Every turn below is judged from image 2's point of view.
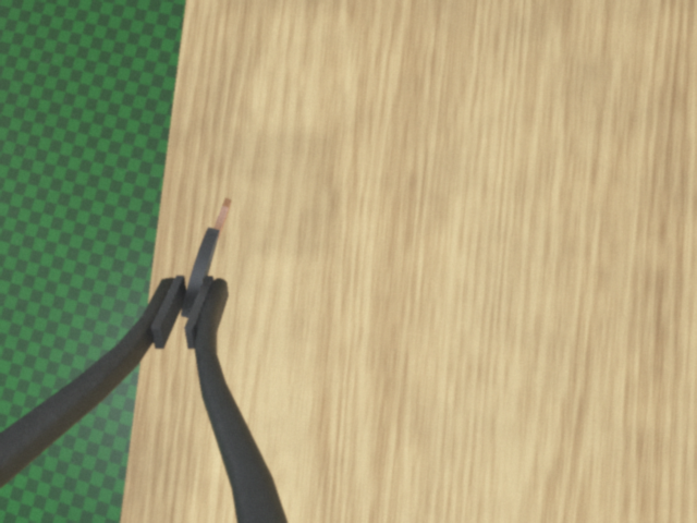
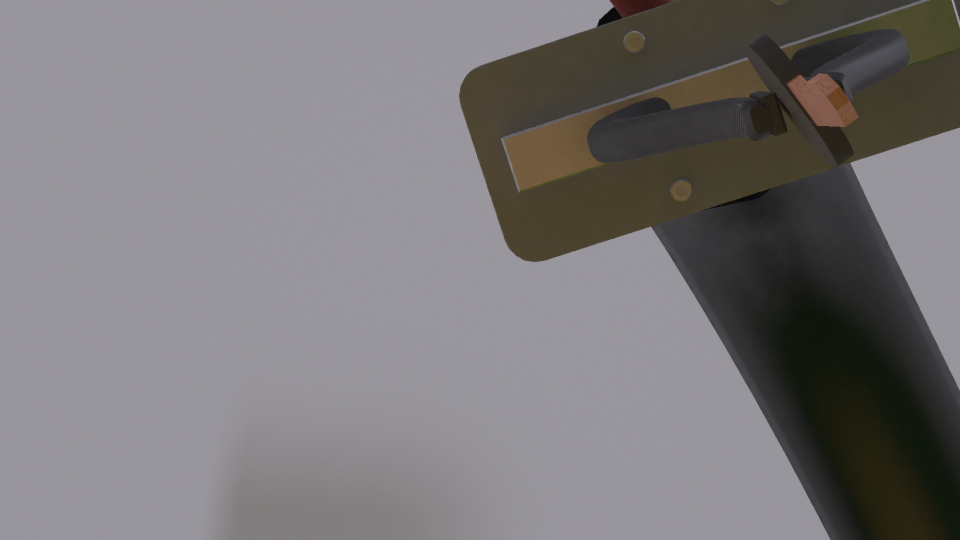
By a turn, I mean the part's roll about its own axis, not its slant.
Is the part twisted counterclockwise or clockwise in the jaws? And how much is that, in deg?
Counterclockwise, 19 degrees

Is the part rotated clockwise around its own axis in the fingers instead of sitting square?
No

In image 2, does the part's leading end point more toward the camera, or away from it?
Toward
